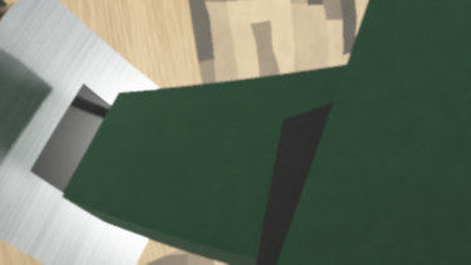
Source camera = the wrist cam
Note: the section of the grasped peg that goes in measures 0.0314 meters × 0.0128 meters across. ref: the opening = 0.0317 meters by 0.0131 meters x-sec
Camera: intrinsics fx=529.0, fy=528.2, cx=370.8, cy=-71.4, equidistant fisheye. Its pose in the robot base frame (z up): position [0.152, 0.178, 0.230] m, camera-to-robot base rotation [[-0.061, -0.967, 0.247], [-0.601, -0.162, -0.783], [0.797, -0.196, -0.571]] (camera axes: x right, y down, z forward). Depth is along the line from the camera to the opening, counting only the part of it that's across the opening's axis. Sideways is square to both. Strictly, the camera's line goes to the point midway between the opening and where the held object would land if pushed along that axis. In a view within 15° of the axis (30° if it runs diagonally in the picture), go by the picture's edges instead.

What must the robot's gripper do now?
Tilt the grasped peg's back end 4° down in the image, pivoting on its tip. Shift the grasped peg 1.3 mm up in the image. Then push it straight in.

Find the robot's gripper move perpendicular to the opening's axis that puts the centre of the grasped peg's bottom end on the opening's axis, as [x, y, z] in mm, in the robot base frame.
[1.1, -0.8, 0.0]

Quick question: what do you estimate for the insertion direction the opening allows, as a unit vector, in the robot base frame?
[0.00, 0.00, -1.00]

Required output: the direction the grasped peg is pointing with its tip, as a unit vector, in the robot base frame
[-0.08, 0.00, -1.00]

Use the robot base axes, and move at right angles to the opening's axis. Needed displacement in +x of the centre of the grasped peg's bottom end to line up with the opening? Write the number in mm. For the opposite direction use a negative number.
1.1

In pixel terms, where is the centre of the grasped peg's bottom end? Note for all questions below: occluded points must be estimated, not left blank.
(110, 156)

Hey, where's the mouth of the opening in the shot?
(73, 138)

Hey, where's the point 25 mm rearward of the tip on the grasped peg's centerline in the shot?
(158, 163)

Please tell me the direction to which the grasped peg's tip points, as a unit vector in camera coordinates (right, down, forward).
[-0.79, 0.28, 0.55]

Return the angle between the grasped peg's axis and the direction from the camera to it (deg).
25

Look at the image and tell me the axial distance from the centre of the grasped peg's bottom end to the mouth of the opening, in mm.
27.8

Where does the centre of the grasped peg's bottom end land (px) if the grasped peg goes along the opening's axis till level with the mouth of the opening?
(71, 142)

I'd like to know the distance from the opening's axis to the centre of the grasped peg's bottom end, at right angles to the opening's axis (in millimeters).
1.4
